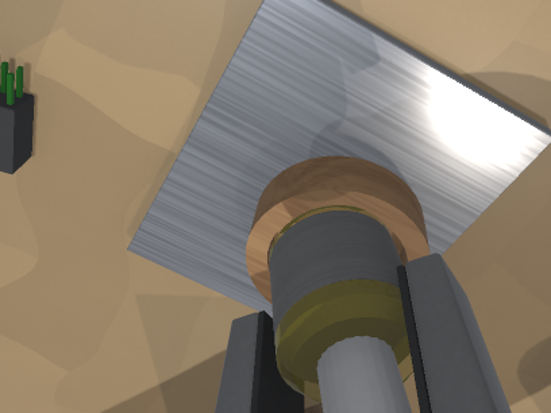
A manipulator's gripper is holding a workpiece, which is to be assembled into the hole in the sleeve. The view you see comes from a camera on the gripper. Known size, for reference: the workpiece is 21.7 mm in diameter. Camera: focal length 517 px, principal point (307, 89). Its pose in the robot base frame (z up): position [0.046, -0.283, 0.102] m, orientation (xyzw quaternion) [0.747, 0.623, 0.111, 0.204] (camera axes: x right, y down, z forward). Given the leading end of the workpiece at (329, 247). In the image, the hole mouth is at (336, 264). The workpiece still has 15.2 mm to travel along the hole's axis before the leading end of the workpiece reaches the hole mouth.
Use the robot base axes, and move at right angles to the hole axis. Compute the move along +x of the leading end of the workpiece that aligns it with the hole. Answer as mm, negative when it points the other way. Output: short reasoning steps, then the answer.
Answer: Move right ≈ 1.5 mm, along [0.22, 0.98, 0.00]
Move farther from the camera ≈ 19.2 mm, along [0.98, -0.22, 0.00]
x: 1.5 × 0.22 + 19.2 × 0.98 = 19.1 mm
=> +19.1

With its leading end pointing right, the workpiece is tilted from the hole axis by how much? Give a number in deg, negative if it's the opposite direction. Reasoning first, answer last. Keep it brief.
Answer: Leading end at (329, 247)
20 mm back along its center line: (351, 345)
If it were straight, that would be at (323, 348)
The difference has a component of 28.7 px right
At about 7.04 px/mm, that's 28.7 / 7.04 = 4.1 mm
Its back end leans asin(4.1 / 20) = 12° that way, so its leading end points left
=> -12

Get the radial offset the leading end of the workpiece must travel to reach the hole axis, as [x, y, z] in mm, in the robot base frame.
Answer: [19.0, -2.7, 0.0]

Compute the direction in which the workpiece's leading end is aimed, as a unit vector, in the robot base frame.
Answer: [-0.02, -0.21, -0.98]

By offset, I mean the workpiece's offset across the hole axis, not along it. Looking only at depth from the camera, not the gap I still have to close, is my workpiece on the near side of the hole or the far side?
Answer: It's on the near side.

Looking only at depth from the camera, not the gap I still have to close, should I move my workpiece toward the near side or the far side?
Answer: Toward the far side.

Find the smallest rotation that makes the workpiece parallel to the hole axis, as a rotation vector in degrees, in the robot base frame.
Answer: [12, -1, 0]

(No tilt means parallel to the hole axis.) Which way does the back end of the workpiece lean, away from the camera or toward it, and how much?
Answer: Toward the camera, 2 degrees.

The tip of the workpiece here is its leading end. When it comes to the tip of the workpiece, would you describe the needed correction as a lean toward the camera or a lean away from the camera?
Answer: Toward

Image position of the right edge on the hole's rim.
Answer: (407, 270)

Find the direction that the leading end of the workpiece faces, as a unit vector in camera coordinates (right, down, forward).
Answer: [-0.12, -0.42, 0.90]

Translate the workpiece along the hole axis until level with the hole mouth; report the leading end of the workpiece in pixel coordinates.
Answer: (333, 194)
